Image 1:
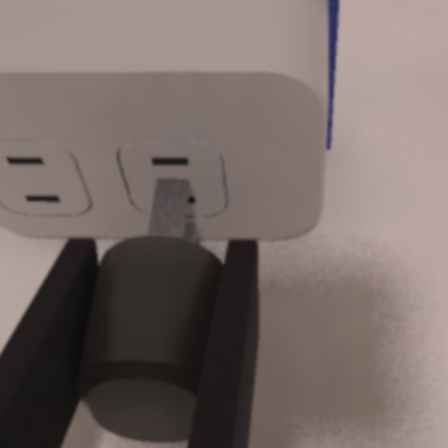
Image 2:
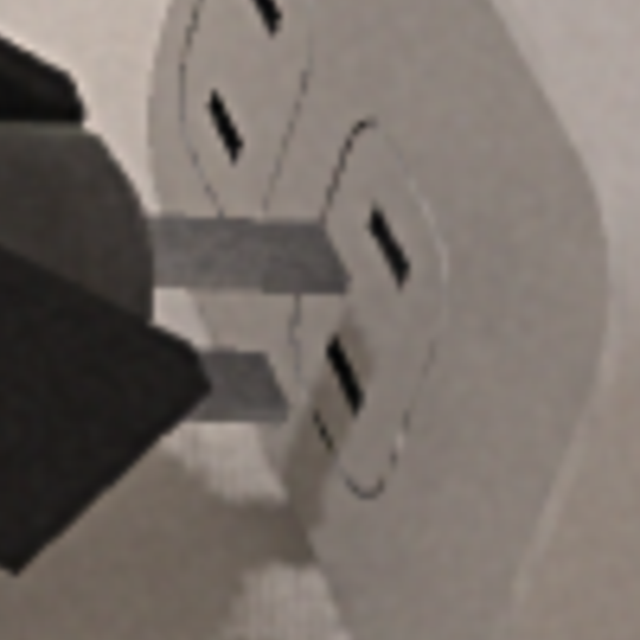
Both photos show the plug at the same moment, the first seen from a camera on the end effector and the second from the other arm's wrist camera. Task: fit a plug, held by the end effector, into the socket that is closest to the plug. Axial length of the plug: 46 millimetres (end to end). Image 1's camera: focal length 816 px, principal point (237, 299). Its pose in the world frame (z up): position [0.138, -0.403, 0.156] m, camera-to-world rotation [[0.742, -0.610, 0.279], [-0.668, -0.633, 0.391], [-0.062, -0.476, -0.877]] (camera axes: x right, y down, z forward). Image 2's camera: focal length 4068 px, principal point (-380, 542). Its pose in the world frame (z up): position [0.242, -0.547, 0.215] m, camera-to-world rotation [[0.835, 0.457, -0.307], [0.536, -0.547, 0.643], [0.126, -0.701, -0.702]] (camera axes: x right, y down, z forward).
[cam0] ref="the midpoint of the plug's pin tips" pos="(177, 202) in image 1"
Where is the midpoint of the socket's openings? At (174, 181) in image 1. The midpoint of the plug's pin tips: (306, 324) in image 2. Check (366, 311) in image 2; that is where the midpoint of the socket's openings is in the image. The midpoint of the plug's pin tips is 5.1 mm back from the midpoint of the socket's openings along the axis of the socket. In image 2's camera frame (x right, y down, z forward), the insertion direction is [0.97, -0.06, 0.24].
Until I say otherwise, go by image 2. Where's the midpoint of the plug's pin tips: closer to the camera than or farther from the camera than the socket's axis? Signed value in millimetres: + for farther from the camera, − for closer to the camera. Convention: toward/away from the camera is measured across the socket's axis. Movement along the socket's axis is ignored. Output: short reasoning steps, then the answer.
Image 2: tip at (306, 324), socket at (366, 311)
Image 1: tip at (177, 202), socket at (174, 181)
Let g be the gap along the axis, d the offset away from image 2's camera, and s the offset downward in image 2
s ≈ 0.7 mm
In image 2 it looks 4.3 mm out along the axis: 0.91 g + 0.41 d = 4.3
In image 1 it looks 1.1 mm across the axis (right is positive): -0.58 d + 0.82 s = 1.1
Solving: g = 5.1 mm, d = -0.9 mm
So: -0.9
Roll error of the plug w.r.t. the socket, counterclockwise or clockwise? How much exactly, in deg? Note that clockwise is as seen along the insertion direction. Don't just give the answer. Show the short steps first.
Across its tip, its midline runs from (273, 395) to (340, 251)
Matched to the socket, that would run from (273, 395) to (340, 251)
So it's rolled about 0°
So: 0 degrees
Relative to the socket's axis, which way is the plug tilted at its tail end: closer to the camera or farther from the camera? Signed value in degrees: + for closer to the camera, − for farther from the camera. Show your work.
If it were straight, the plug would be seen about 67° from end-on
It's seen about 63° from end-on
Its tail end leans 67 - 63 = 4° closer to the camera, so its tip points farther from the camera
So: 4
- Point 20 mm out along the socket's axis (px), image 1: (164, 266)
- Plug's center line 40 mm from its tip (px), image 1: (152, 379)
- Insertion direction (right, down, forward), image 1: [0.05, -0.88, 0.47]
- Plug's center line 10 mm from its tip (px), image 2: (182, 319)
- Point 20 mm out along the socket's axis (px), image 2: (110, 324)
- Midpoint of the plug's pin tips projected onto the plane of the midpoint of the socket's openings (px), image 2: (371, 320)
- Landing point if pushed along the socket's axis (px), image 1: (179, 181)
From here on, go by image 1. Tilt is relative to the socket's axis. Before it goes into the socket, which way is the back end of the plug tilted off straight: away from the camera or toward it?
The back end is tilted 6° toward the camera.
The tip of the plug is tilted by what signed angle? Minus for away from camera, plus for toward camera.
-6°
